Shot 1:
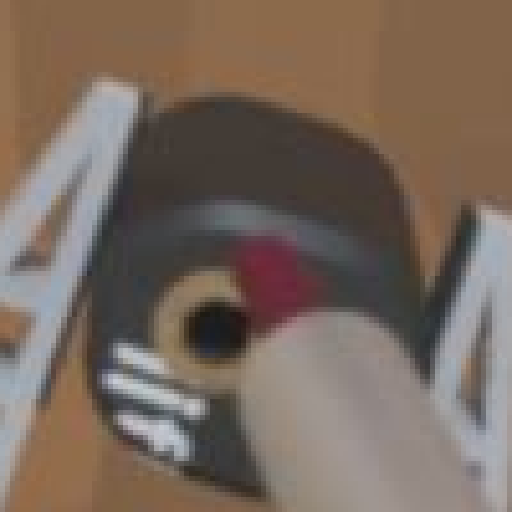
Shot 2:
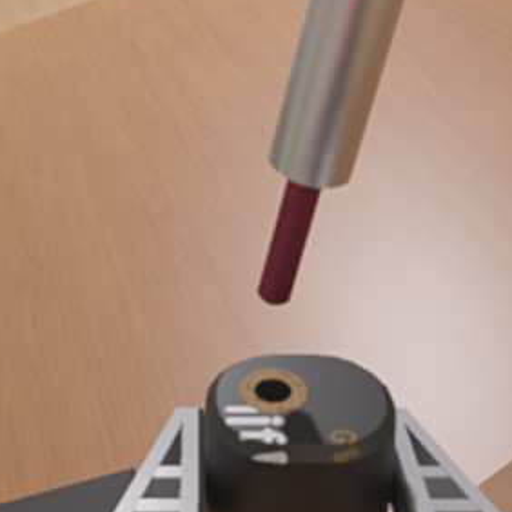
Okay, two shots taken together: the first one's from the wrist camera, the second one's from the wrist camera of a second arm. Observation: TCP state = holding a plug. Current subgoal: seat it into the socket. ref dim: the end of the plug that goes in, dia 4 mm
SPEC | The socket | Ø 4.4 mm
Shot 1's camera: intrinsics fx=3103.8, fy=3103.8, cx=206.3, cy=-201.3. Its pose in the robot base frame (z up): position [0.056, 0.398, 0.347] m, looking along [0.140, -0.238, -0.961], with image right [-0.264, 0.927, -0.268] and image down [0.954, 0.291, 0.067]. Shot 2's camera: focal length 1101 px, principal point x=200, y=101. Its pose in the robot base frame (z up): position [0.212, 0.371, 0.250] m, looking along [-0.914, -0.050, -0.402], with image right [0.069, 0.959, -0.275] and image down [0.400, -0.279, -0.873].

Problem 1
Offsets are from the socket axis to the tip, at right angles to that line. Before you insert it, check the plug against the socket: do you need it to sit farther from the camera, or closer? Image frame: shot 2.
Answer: Closer

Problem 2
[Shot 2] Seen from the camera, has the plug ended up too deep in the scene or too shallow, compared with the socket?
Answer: Too deep

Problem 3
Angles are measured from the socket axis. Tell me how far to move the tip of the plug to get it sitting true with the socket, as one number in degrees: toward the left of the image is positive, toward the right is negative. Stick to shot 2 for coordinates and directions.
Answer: -11°

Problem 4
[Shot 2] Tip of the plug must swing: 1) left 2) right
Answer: 2

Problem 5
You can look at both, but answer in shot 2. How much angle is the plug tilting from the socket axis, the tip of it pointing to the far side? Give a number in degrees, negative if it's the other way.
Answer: 0
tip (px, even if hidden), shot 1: x=261, y=262
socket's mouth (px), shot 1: x=217, y=332
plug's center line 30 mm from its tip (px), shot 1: x=377, y=500
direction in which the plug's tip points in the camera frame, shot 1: [-0.17, -0.24, 0.96]
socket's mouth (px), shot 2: x=272, y=390
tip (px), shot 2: x=272, y=298
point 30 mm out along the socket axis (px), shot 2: x=281, y=154
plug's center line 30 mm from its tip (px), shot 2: x=337, y=67
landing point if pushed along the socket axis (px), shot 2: x=270, y=350
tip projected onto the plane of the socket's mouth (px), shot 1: x=260, y=223

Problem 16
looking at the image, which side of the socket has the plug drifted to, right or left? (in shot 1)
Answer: right
